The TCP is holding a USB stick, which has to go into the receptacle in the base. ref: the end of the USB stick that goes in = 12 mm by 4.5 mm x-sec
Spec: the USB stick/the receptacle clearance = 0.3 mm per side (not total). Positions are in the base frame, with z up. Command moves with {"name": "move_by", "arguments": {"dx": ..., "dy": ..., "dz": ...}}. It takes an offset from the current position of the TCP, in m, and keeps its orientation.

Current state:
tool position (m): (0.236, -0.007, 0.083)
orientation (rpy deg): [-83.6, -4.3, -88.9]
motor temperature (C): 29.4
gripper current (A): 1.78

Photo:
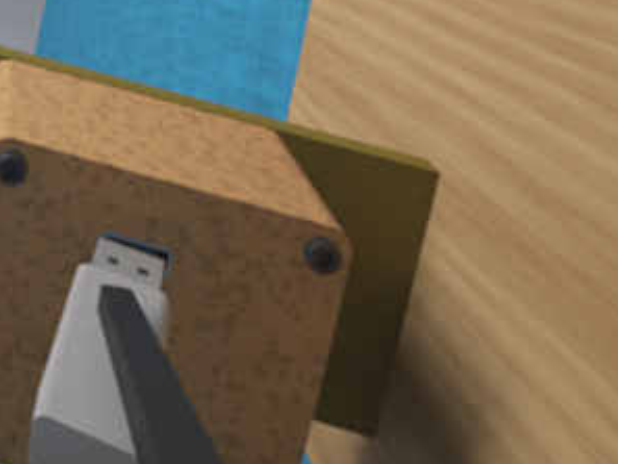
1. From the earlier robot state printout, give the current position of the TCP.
(0.236, -0.007, 0.083)

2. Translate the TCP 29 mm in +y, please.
{"name": "move_by", "arguments": {"dx": 0.000, "dy": 0.029, "dz": 0.000}}

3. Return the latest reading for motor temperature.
29.4 C
